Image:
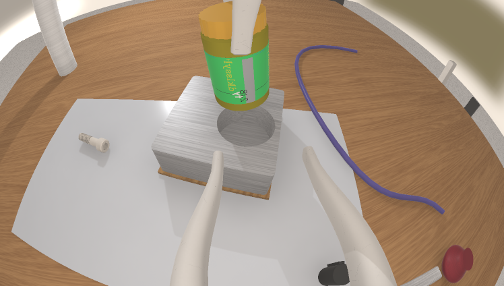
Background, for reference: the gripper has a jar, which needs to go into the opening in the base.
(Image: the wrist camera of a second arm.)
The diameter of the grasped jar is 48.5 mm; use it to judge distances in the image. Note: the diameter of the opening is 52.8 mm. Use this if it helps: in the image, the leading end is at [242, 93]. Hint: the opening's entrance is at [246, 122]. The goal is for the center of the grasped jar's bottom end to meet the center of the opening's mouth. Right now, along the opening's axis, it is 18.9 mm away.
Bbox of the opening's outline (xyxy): [217, 103, 275, 146]
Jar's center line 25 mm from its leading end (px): [239, 70]
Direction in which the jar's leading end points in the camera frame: [0.09, 0.61, 0.78]
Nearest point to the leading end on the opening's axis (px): [247, 107]
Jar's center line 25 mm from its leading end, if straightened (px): [243, 69]
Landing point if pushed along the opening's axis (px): [241, 108]

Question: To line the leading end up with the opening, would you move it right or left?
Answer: Right

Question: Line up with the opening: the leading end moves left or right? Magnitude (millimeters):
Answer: 6 mm right

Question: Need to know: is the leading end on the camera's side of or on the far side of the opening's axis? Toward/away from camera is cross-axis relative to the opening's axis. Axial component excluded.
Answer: Far side

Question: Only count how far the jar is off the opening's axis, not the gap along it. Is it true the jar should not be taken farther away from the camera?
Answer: Yes

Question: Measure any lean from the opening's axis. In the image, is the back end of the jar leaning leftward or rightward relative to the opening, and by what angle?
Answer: Leftward, 8°

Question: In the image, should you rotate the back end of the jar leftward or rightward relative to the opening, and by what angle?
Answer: Rightward, 8°
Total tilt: 8 deg
